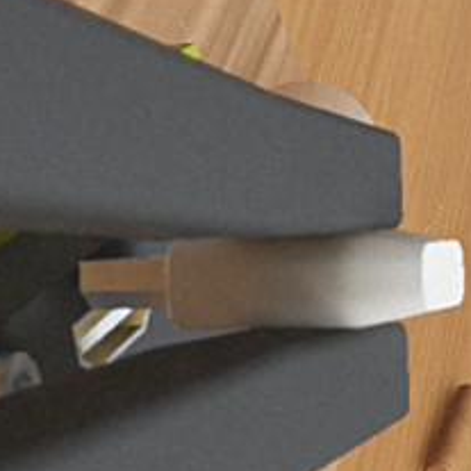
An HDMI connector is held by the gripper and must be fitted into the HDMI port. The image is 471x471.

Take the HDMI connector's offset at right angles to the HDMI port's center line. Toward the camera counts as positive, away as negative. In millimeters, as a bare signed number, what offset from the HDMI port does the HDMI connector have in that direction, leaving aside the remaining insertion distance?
3.8
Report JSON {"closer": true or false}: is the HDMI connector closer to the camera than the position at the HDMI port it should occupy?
{"closer": true}
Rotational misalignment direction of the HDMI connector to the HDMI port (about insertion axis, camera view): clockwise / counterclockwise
clockwise
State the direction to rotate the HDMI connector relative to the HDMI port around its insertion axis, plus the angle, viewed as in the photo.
counterclockwise, 19°
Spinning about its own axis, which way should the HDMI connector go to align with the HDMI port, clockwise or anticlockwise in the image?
It should go anticlockwise.
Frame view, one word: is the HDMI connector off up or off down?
up
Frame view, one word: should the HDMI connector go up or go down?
down
